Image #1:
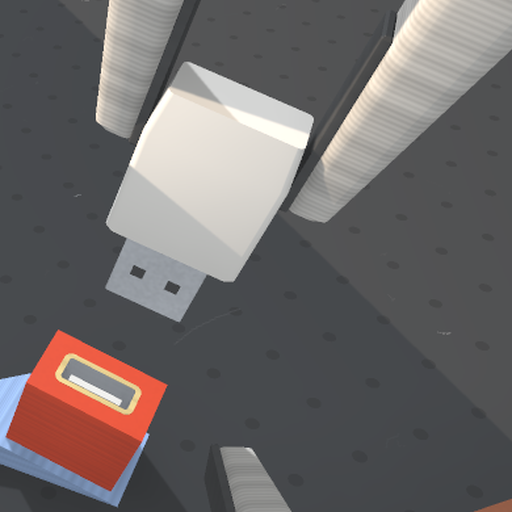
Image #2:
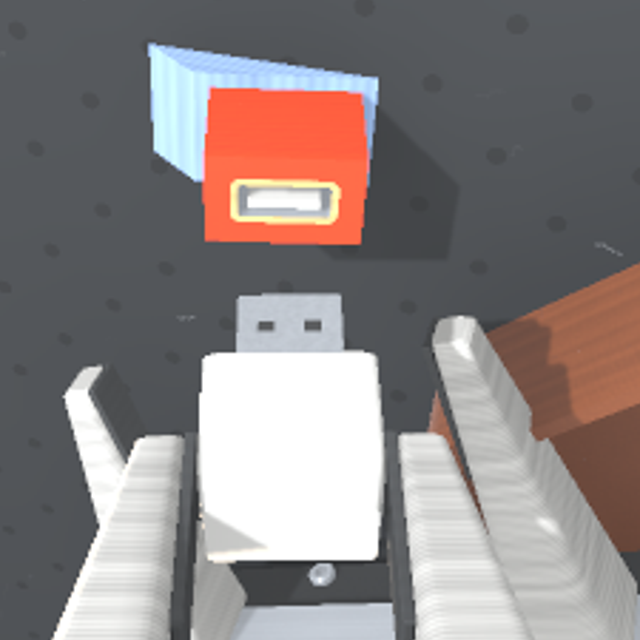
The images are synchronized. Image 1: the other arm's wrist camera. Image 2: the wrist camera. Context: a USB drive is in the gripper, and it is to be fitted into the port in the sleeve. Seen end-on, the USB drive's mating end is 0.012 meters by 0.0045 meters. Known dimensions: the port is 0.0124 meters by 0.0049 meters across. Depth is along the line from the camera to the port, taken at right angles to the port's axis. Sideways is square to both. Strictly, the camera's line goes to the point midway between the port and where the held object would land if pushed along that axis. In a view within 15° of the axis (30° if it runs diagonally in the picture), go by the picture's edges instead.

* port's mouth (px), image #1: [98, 383]
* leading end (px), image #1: [145, 296]
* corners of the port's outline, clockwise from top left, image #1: [71, 357], [136, 390], [126, 410], [60, 376]
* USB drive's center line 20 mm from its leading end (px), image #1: [197, 193]
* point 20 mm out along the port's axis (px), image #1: [137, 305]
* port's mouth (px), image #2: [284, 201]
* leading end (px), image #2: [289, 307]
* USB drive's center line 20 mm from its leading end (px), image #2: [290, 432]
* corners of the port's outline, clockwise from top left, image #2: [237, 185], [332, 187], [330, 218], [237, 215]
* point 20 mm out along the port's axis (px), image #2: [284, 301]
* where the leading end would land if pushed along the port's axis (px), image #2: [288, 198]
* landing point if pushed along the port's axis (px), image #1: [102, 383]
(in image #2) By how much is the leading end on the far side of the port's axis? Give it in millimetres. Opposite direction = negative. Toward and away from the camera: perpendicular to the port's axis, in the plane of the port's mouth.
-0.5
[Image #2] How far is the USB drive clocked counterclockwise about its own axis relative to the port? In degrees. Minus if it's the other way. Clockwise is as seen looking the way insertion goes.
3
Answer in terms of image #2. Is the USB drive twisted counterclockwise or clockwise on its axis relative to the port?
counterclockwise
